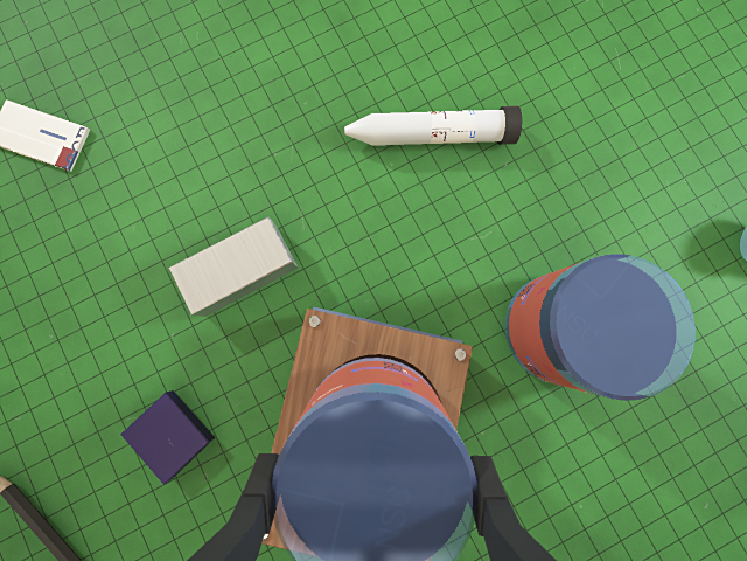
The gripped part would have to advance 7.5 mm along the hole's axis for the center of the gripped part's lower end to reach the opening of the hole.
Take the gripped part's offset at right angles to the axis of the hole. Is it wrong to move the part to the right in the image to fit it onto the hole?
No
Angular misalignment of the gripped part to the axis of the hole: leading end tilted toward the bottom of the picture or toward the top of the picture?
up
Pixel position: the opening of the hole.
[377, 422]
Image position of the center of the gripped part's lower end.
[374, 426]
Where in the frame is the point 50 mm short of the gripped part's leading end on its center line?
[374, 471]
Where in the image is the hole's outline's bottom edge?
[377, 494]
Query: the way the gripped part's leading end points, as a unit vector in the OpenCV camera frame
[0.01, 0.02, 1.00]
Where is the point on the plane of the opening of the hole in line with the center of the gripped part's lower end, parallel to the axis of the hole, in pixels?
[374, 423]
